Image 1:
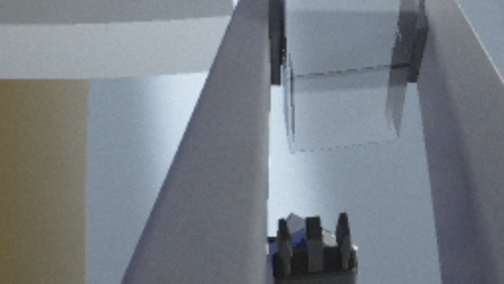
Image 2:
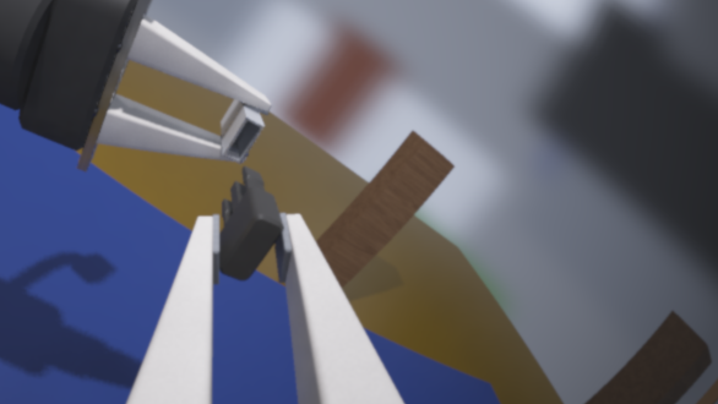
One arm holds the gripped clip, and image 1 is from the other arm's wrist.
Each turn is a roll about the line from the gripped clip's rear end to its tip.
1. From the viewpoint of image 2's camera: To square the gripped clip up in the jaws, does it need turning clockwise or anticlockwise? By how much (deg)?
29° anticlockwise
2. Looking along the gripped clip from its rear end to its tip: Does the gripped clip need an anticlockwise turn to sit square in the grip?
yes
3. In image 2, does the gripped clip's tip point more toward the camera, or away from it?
away
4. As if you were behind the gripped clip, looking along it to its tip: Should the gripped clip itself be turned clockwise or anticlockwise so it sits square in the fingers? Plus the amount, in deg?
29° anticlockwise
